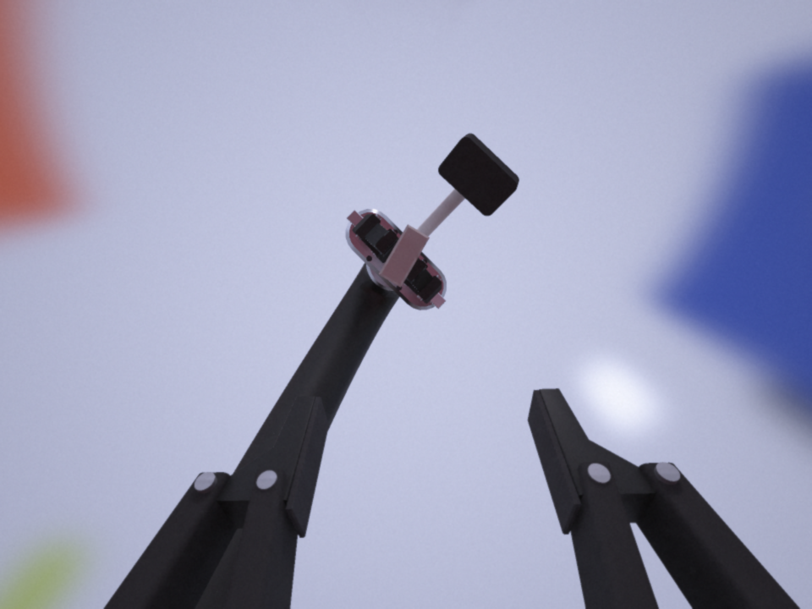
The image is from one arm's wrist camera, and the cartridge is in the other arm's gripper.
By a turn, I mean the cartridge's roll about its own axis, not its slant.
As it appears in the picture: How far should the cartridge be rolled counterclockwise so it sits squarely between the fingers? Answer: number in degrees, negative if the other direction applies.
-14

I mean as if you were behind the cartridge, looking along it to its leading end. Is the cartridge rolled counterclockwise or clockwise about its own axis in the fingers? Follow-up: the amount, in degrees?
14° clockwise
